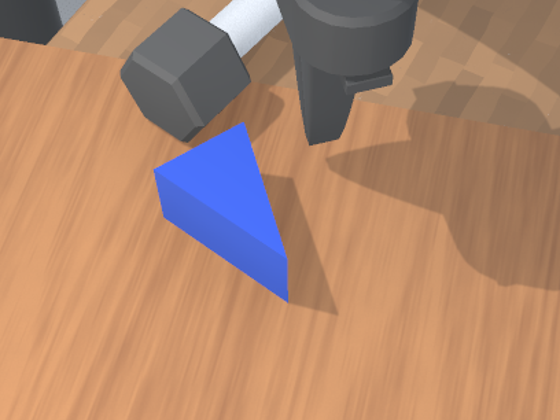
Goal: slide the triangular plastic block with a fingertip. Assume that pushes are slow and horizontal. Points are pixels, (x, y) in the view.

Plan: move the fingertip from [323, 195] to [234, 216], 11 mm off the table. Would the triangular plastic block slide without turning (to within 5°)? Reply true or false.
true
